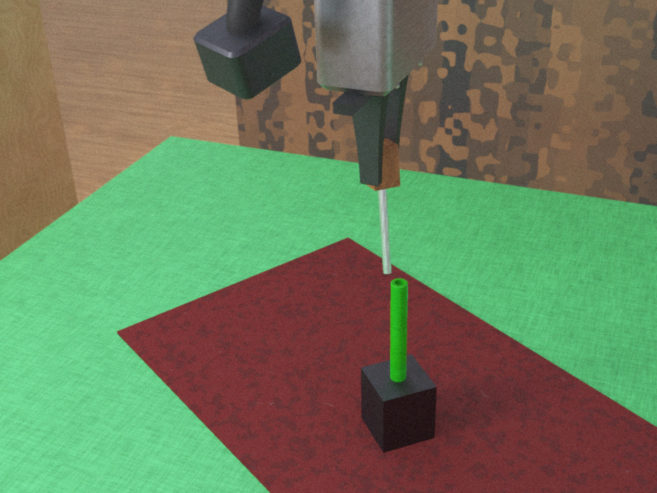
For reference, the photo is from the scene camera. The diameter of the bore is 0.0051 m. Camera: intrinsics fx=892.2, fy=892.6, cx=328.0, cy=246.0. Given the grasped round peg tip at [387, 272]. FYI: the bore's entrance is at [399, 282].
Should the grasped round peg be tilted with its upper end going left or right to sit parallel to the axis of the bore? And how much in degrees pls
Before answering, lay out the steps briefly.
Tip at [387, 272]
50 mm back along its center line: [382, 184]
If it were straight, that would be at [387, 189]
The difference has a component of 6.0 px left
At about 1.95 px/mm, that's 6.0 / 1.95 = 3.1 mm
Its upper end leans asin(3.1 / 50) = 4° that way, so its tip points right
Answer: right, 4°
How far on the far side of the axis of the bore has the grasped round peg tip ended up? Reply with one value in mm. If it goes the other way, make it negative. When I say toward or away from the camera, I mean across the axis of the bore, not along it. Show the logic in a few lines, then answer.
Tip at [387, 272], bore at [399, 282]
Gap along the axis ≈ 4.2 mm
Pushed straight in, it lands at [387, 279]
Its miss has a component of 3.1 px farther from the camera
Scale that way ≈ 1.0 px/mm
Offset = 3.1 / 1.0 = 3.1 mm
Answer: 3.1
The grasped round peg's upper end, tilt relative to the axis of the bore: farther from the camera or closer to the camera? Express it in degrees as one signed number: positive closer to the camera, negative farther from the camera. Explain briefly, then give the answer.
If it were straight, the grasped round peg would be seen about 58° from end-on
It's seen about 66° from end-on
Its upper end leans 66 - 58 = 8° farther from the camera, so its tip points closer to the camera
Answer: -8
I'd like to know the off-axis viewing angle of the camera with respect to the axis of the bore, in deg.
57°
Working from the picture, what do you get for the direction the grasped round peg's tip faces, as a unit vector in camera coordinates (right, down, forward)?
[0.08, 0.93, 0.37]
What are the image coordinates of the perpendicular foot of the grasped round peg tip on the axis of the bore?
[399, 275]
